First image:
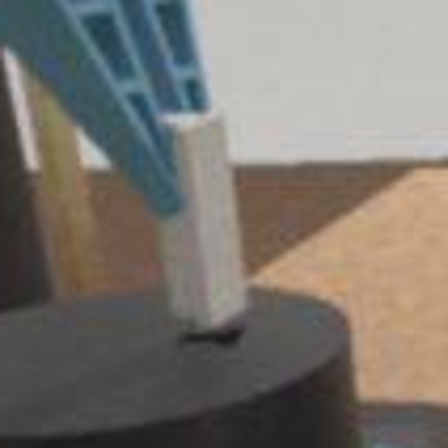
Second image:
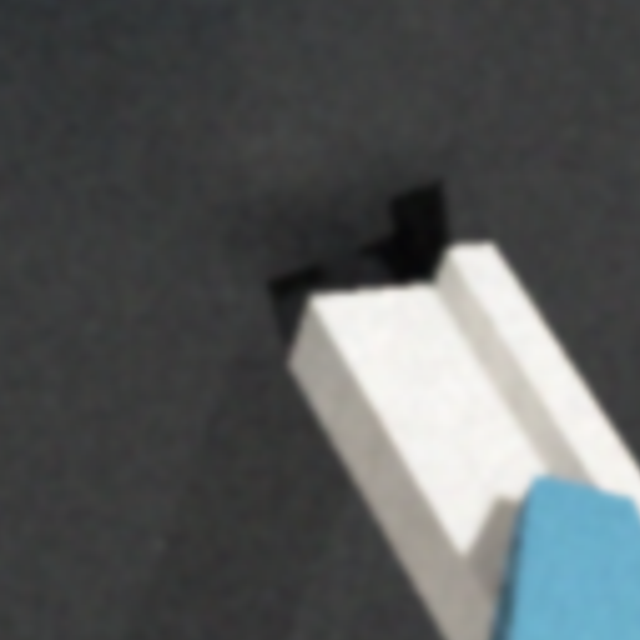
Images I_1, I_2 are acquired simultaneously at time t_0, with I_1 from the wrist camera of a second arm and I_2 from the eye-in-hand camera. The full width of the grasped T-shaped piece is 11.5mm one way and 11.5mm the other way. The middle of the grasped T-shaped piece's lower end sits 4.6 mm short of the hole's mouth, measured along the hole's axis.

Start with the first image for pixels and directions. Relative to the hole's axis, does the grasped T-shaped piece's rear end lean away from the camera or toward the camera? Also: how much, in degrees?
5.3 degrees toward
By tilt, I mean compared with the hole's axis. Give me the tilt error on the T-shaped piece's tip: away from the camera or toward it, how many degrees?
Away from the camera, 5.3°
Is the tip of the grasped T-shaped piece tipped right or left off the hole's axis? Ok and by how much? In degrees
0.8 degrees left
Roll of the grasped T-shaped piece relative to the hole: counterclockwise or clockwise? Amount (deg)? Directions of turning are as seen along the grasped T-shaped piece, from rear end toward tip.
22.9 degrees clockwise
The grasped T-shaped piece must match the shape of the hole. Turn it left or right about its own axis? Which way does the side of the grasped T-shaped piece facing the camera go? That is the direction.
right
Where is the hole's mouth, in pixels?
(210, 337)
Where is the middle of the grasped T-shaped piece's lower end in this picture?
(205, 312)
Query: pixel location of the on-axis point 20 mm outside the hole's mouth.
(194, 231)
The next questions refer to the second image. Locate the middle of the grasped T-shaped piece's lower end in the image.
(383, 323)
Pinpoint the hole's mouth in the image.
(364, 282)
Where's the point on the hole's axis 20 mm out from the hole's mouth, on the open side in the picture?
(488, 497)
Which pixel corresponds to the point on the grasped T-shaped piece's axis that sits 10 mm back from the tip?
(453, 437)
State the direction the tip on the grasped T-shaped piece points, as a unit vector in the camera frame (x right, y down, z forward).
[-0.44, -0.75, 0.49]
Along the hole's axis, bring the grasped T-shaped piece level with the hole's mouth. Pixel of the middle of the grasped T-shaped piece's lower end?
(357, 276)
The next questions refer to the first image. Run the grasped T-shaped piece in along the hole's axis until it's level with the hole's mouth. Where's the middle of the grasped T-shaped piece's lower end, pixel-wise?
(208, 336)
